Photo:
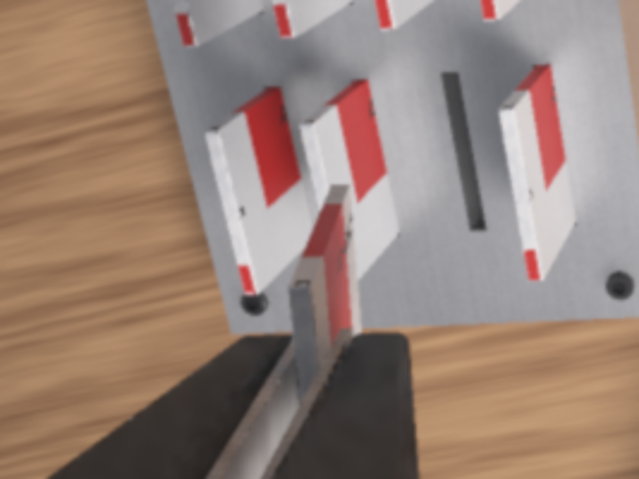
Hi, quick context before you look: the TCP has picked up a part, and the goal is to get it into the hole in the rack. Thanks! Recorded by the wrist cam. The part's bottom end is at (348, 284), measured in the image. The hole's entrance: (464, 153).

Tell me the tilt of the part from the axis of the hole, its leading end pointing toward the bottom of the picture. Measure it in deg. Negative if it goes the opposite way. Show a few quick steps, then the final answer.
Leading end at (348, 284)
10 mm back along its center line: (338, 318)
If it were straight, that would be at (313, 325)
The difference has a component of 7.2 px toward the top of the picture
At about 8.42 px/mm, that's 7.2 / 8.42 = 0.9 mm
Its tail end leans asin(0.9 / 10) = 5° that way, so its leading end points toward the bottom of the picture
Final answer: 5
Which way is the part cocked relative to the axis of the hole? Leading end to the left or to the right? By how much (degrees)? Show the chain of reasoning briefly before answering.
Leading end at (348, 284)
10 mm back along its center line: (338, 318)
If it were straight, that would be at (313, 325)
The difference has a component of 24.2 px to the right
At about 8.92 px/mm, that's 24.2 / 8.92 = 2.7 mm
Its tail end leans asin(2.7 / 10) = 16° that way, so its leading end points to the left
Final answer: left, 16°
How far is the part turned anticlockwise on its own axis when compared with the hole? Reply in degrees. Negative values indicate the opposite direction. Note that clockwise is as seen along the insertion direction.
-6
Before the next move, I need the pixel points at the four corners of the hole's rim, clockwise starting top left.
(440, 72), (458, 71), (487, 230), (469, 231)
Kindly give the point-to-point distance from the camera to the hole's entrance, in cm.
19.4 cm
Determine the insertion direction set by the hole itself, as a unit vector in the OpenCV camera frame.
[0.17, -0.34, 0.93]
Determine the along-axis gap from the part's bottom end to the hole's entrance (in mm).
44.5 mm
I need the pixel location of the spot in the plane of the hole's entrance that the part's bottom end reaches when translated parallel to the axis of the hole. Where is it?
(463, 151)
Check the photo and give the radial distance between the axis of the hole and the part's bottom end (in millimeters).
0.3 mm
